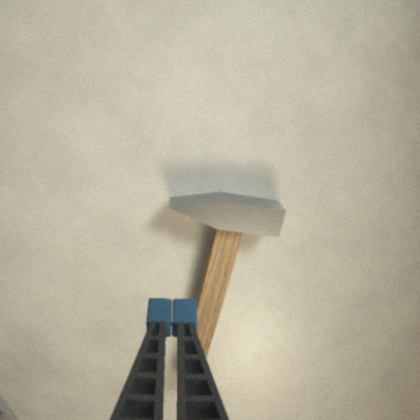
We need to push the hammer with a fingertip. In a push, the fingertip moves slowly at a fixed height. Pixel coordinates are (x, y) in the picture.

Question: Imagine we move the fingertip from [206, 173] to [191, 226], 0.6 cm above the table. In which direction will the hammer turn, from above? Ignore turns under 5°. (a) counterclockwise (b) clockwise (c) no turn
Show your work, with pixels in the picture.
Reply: In the picture, it goes mostly down.
The center of mass is at [232, 227].
The push's line passes left of the center of mass.
Pushing down, left of the center of mass, turns it counterclockwise.
Answer: a
